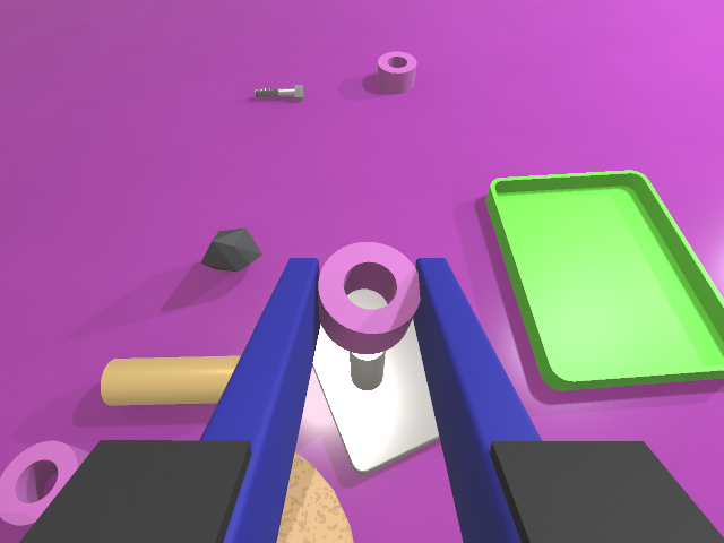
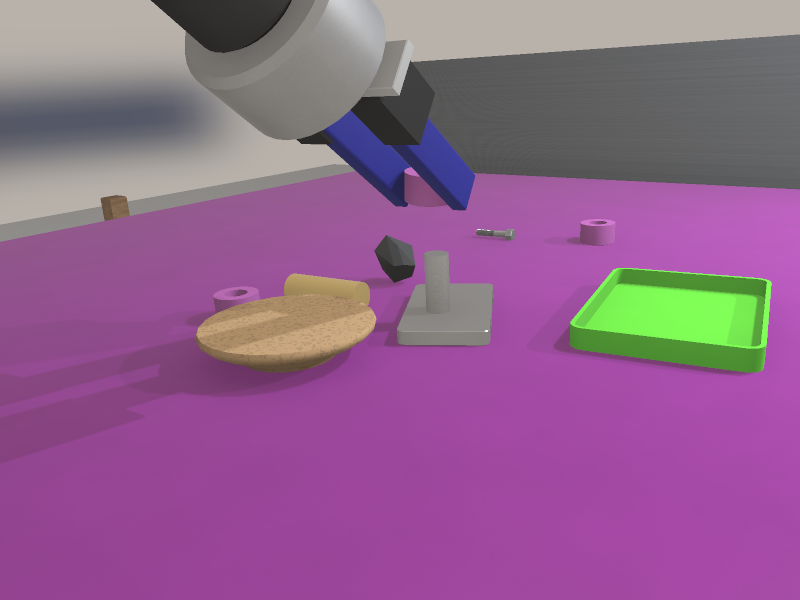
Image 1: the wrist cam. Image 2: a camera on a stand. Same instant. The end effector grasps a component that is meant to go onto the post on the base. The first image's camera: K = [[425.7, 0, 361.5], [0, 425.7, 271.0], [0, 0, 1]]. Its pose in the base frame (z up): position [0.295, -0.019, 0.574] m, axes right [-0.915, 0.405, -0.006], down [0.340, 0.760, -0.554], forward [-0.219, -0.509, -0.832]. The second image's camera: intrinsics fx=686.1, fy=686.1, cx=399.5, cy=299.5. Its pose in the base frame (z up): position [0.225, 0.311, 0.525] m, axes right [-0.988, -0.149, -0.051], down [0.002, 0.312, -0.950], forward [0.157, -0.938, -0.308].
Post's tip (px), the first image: [367, 342]
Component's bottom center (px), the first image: [365, 310]
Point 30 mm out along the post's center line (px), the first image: [367, 303]
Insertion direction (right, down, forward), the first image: [0.01, 0.55, 0.83]
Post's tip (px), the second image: [436, 253]
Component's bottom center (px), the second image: [429, 200]
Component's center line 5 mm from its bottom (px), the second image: [429, 191]
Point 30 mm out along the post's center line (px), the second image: [434, 202]
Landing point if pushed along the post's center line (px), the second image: [431, 254]
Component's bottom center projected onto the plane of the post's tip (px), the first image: [365, 351]
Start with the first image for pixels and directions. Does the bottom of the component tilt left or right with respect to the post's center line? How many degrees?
5° left
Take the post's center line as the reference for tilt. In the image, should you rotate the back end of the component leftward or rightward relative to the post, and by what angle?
Leftward, 5°
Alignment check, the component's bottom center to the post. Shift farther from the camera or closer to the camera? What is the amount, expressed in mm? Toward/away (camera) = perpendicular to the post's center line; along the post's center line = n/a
3.8 mm farther
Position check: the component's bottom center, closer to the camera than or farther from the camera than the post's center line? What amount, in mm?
3.8 mm closer
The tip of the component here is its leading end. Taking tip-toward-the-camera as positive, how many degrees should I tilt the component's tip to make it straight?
4 degrees
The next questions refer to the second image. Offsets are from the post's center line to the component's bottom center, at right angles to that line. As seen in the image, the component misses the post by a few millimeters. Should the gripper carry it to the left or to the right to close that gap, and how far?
To the right, 2.6 mm
